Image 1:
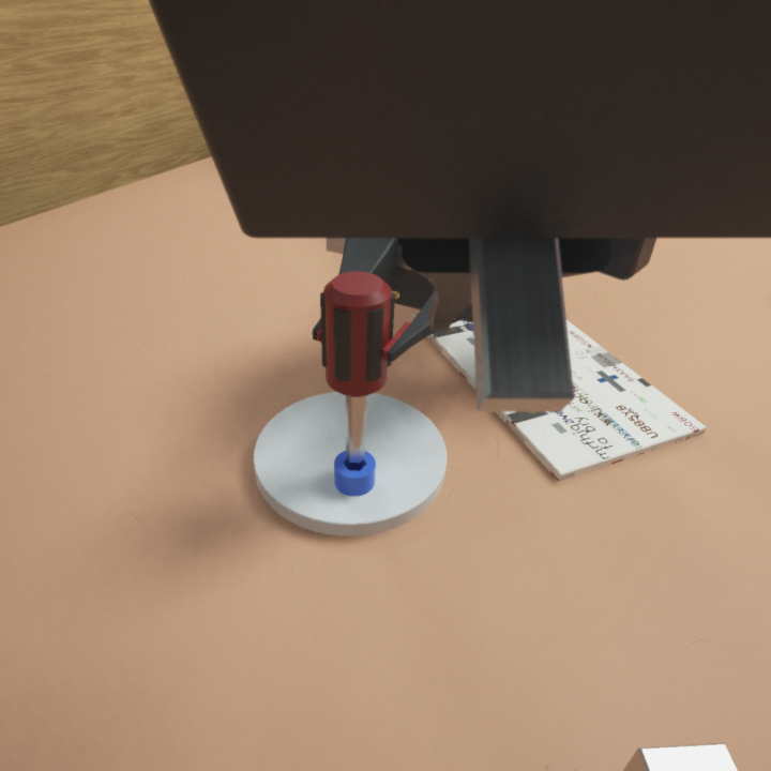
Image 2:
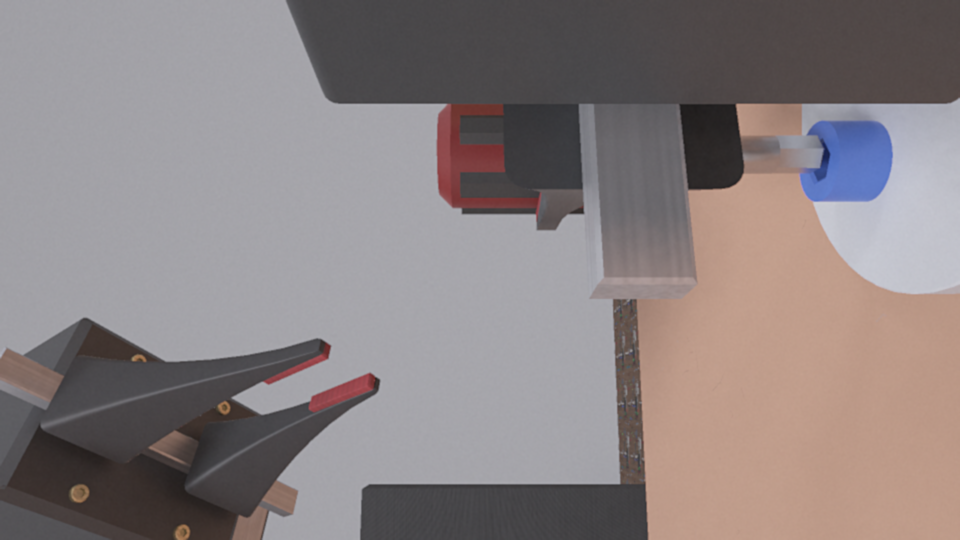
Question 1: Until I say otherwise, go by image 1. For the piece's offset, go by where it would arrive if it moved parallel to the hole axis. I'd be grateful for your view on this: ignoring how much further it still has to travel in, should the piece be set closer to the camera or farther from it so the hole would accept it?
closer
